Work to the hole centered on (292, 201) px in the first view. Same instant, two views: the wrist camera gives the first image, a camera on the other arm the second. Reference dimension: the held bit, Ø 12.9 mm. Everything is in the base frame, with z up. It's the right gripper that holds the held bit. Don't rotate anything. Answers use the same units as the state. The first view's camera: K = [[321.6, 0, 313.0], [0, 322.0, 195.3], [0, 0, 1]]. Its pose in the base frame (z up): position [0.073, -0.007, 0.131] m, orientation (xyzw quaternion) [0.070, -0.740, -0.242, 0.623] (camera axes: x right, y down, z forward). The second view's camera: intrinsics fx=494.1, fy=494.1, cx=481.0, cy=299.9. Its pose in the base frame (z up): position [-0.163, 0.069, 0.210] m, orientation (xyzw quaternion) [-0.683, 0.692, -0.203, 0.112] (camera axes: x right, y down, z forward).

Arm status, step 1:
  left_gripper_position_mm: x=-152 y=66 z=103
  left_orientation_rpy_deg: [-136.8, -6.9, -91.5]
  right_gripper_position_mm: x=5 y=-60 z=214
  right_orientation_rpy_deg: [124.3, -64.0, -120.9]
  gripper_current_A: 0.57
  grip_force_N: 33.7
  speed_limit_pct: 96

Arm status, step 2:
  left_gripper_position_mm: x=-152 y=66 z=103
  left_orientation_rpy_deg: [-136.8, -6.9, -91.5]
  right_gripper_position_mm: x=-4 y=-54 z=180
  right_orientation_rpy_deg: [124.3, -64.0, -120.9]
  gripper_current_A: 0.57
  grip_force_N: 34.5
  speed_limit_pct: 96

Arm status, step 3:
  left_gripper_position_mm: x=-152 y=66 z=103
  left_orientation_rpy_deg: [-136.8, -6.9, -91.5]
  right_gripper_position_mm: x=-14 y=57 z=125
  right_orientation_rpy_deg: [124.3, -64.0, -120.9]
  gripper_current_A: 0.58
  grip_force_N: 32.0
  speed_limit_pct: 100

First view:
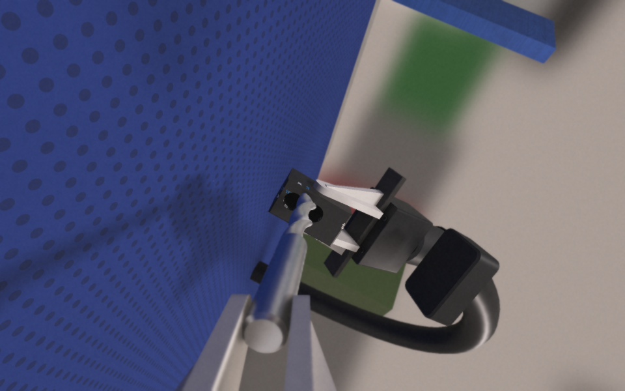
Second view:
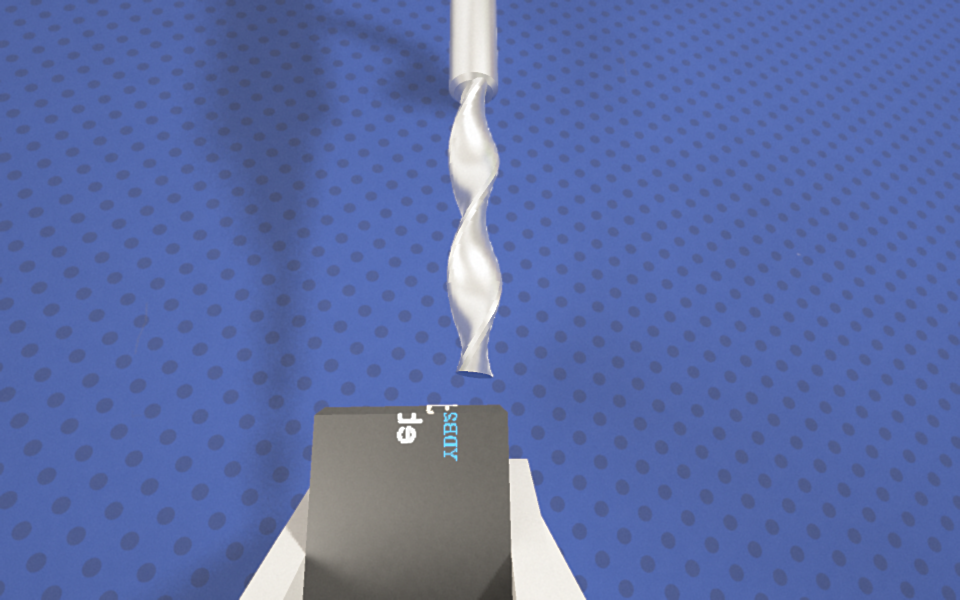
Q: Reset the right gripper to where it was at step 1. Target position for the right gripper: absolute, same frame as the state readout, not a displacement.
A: x=5 y=-60 z=214
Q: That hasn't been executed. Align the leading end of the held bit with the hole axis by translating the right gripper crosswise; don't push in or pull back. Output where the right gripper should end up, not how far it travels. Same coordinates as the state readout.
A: x=-12 y=64 z=117
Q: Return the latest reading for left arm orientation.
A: [-136.8, -6.9, -91.5]
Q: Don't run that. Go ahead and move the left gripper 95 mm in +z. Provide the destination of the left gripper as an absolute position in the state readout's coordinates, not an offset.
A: x=-152 y=66 z=198
